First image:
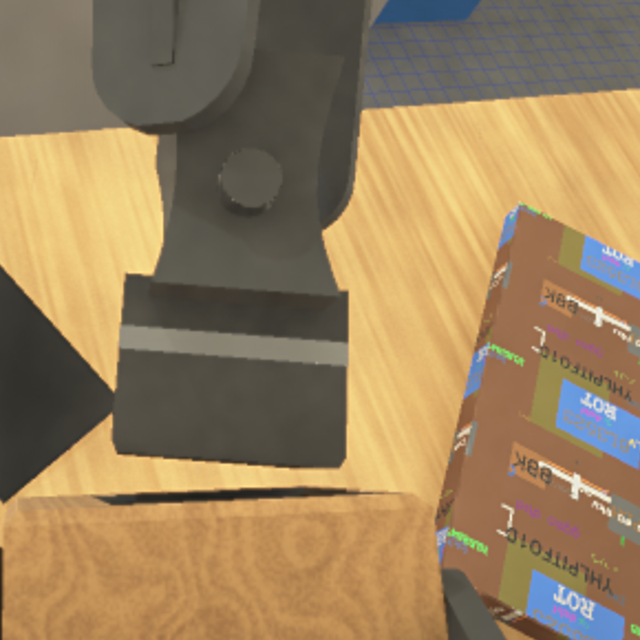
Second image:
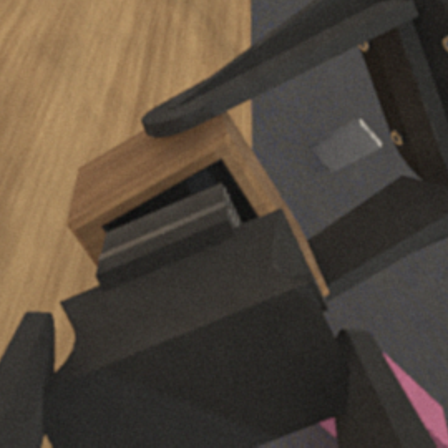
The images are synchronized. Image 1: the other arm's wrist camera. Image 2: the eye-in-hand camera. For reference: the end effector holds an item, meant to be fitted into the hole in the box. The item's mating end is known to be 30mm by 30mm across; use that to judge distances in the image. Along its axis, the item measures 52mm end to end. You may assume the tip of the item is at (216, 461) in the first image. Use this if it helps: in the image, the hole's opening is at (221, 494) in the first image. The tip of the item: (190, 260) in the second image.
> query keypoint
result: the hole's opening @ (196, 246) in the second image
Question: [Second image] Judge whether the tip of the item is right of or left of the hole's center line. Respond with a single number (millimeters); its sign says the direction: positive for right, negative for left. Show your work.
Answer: Tip at (190, 260), hole at (196, 246)
Gap along the axis ≈ 4.5 mm
Pushed straight in, it lands at (189, 250)
Its miss has a component of 7.6 px left
Scale that way ≈ 4.1 px/mm
Offset = 7.6 / 4.1 = 1.9 mm
=> -1.9

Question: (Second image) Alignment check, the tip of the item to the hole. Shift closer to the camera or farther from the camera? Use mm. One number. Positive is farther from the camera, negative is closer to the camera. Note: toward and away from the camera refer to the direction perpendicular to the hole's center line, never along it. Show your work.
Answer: The second image: tip at (190, 260), hole at (196, 246)
The first image: tip at (216, 461), hole at (221, 494)
Let g be the gap along the axis, d the offset away from the second image's camera, and s the offset to the right in the second image
s ≈ -1.9 mm
In the second image it looks 3.0 mm out along the axis: 0.5 g + 0.86 d + 0.01 s = 3.0
In the first image it looks 4.6 mm out along the axis: 1.0 g + 0.01 d - 0.04 s = 4.6
Solving: g = 4.5 mm, d = 0.9 mm
=> -0.9

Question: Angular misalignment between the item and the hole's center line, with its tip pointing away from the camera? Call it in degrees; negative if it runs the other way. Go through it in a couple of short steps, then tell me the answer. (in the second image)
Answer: Tip at (190, 260)
50 mm back along its center line: (193, 393)
If it were straight, that would be at (209, 419)
The difference has a component of 25.8 px closer to the camera
At about 4.99 px/mm, that's 25.8 / 4.99 = 5.2 mm
Its rear end leans asin(5.2 / 50) = 6° that way, so its tip points farther from the camera
=> 6

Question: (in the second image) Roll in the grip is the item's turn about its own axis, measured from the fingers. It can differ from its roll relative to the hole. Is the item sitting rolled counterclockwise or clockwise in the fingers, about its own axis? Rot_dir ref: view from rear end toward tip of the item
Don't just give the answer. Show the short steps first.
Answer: Across its tip, its midline runs from (137, 283) to (245, 237)
Square in the fingers, that would run from (131, 257) to (251, 263)
So it's rolled about 27° counterclockwise
=> counterclockwise

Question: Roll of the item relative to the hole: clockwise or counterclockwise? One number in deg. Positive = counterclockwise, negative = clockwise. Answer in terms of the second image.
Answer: -6

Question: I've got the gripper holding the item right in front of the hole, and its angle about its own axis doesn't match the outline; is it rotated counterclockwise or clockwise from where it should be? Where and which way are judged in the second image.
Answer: It's rotated 6° clockwise from where it should be.
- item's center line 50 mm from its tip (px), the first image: (233, 131)
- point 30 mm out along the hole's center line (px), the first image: (209, 281)
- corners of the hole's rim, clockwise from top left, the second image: (106, 227), (220, 162), (285, 265), (174, 325)
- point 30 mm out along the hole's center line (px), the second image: (207, 323)
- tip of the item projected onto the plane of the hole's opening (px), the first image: (218, 494)

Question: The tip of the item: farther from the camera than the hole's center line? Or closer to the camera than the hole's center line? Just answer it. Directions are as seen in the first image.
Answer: farther

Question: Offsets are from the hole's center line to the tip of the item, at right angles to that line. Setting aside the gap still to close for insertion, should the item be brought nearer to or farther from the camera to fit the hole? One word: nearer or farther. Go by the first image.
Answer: nearer
